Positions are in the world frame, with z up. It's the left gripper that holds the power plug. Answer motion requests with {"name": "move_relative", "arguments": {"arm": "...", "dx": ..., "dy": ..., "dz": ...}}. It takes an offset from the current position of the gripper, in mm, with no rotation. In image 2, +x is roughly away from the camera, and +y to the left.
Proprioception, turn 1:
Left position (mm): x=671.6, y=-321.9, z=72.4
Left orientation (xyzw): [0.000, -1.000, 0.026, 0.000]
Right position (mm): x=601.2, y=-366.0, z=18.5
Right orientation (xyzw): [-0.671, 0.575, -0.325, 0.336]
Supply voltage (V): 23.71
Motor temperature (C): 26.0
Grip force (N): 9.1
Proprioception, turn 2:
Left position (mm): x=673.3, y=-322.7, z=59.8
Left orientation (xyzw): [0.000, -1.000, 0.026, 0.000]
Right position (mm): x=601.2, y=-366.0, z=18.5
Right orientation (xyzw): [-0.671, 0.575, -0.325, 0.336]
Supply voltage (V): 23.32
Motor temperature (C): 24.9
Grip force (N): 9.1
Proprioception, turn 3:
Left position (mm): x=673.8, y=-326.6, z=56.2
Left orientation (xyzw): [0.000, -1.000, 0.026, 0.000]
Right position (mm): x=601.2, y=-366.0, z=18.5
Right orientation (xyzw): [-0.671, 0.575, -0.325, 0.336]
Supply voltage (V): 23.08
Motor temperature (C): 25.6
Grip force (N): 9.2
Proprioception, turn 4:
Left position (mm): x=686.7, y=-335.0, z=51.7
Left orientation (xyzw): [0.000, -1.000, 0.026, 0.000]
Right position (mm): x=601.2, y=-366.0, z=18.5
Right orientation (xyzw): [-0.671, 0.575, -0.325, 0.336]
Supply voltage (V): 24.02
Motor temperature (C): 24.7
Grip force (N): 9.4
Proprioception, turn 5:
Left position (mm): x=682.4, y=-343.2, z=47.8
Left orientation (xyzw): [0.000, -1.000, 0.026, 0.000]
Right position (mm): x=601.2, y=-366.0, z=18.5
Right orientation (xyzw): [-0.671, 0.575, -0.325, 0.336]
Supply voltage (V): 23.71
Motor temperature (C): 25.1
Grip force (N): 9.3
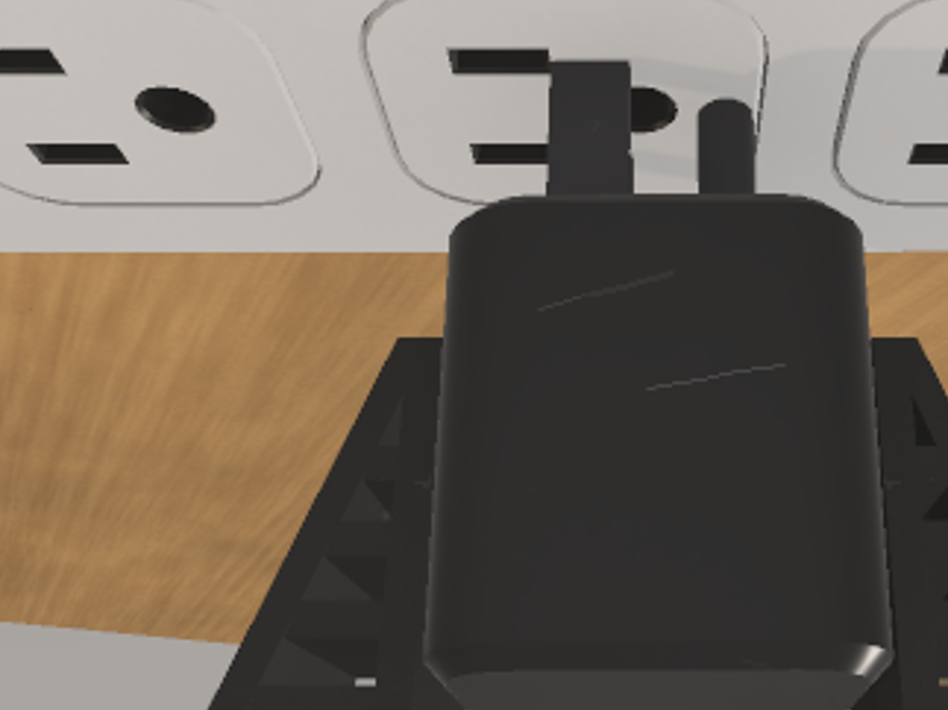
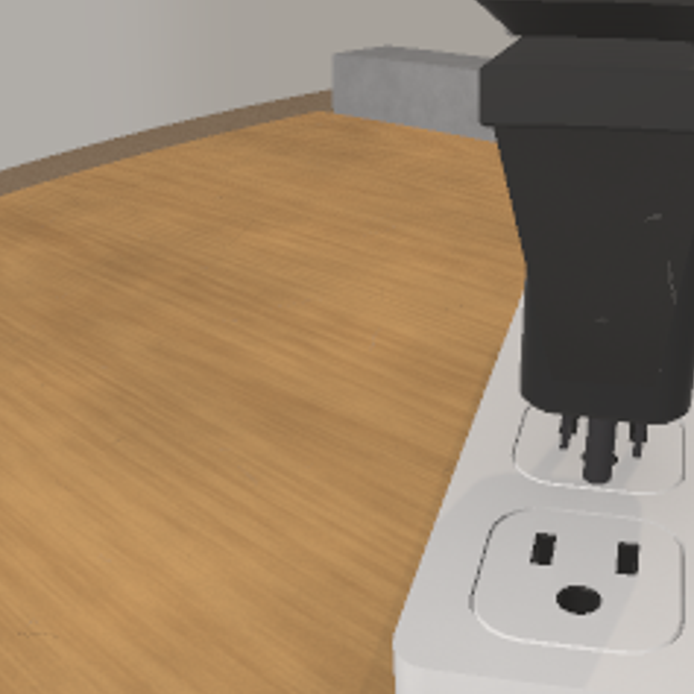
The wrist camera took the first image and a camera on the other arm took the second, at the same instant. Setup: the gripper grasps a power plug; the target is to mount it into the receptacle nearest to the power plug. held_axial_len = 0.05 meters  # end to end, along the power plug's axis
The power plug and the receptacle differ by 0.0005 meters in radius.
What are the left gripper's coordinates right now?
x=682.4, y=-343.2, z=47.8

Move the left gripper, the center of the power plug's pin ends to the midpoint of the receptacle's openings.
{"name": "move_relative", "arguments": {"arm": "left", "dx": 7.2, "dy": 0.0, "dz": -0.2}}
